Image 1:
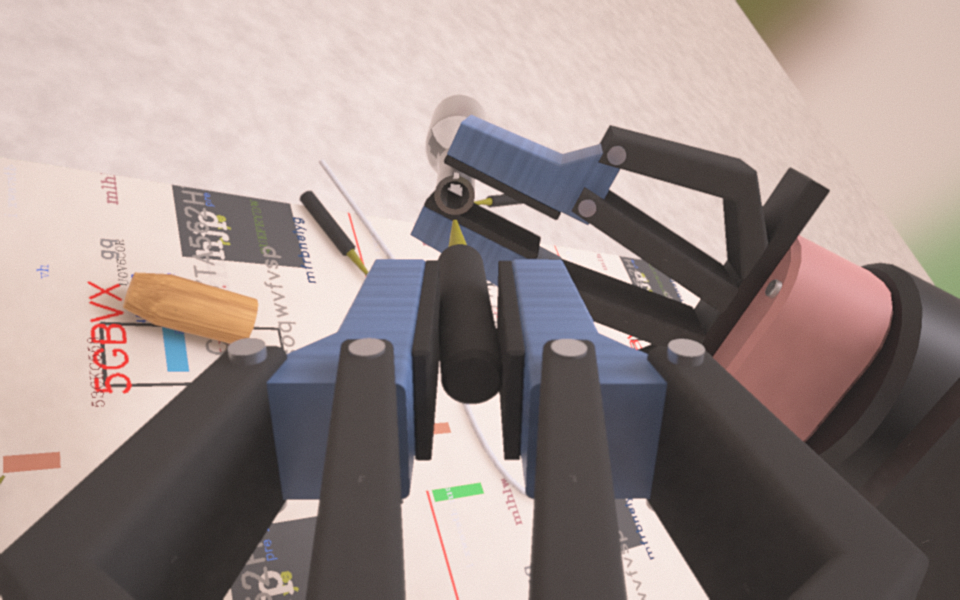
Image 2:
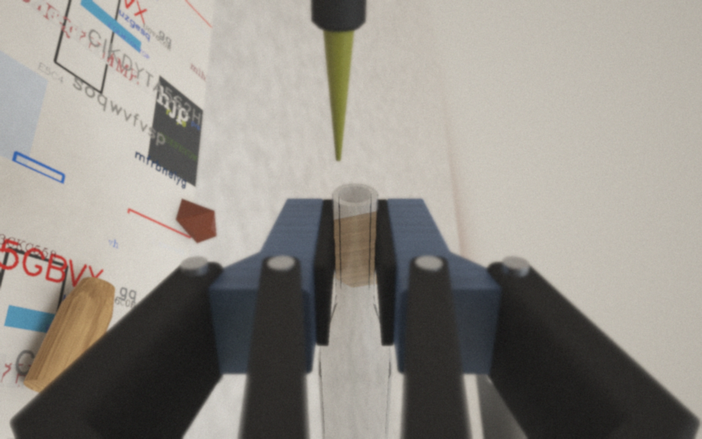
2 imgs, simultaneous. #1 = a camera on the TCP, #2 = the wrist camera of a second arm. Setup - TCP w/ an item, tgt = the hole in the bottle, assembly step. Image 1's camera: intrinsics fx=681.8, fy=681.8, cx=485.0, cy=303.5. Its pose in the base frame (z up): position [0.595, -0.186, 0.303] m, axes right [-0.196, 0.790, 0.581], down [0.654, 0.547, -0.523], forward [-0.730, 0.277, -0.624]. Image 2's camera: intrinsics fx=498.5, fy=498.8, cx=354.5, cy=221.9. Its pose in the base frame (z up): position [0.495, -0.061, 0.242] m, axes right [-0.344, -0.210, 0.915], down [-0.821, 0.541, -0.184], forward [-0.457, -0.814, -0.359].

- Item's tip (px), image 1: [454, 222]
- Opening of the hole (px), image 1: [454, 195]
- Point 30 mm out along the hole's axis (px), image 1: [452, 233]
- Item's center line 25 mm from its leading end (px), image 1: [459, 259]
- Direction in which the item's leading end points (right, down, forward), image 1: [-0.08, -0.43, 0.90]
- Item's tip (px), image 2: [338, 160]
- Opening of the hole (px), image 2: [355, 194]
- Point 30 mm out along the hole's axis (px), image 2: [355, 63]
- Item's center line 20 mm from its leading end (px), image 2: [338, 69]
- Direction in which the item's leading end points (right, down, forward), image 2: [-0.02, 0.80, 0.60]
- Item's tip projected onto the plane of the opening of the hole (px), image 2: [339, 198]
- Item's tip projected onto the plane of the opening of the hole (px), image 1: [455, 210]

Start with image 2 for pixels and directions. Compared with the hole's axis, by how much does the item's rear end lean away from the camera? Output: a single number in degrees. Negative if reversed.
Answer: -3

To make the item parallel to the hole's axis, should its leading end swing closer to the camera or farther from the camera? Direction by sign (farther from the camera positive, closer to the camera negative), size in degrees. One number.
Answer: -3

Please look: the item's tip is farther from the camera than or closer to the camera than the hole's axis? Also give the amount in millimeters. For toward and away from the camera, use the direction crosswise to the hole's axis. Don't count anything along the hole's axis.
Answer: 1.8 mm closer

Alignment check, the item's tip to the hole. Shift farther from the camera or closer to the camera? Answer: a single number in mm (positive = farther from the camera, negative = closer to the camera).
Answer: +1.8

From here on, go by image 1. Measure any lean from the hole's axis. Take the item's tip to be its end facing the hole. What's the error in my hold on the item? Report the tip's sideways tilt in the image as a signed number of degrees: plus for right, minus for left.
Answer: -3°

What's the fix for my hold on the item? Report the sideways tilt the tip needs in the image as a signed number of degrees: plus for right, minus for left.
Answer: 3°
